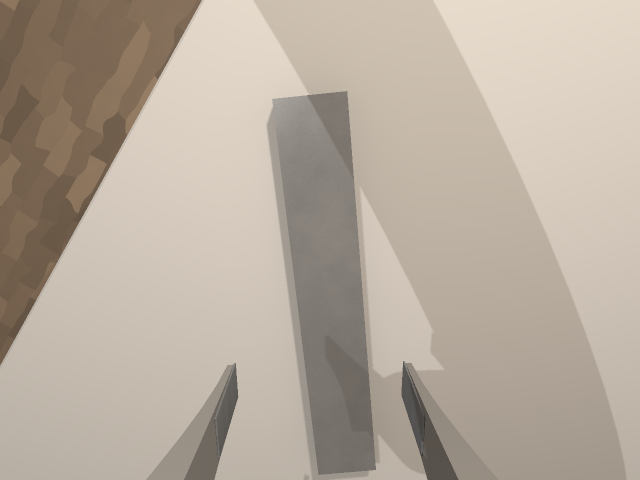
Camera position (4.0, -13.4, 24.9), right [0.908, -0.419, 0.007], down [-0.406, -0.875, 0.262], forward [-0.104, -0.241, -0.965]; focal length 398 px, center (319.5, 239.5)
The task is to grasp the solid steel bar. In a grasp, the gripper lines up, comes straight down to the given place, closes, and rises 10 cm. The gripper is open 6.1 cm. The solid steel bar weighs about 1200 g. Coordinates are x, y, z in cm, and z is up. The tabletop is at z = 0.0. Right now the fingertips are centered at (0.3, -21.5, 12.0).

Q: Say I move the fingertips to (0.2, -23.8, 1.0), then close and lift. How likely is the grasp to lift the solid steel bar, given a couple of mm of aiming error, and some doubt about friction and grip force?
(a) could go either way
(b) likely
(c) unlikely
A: a

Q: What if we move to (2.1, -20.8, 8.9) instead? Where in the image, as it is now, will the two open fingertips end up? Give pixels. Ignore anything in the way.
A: (280, 310) and (420, 308)

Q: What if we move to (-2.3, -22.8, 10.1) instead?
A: (205, 399) and (346, 398)

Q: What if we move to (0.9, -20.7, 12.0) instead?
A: (240, 356) and (408, 355)

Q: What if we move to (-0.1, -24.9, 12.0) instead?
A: (268, 454) and (423, 452)
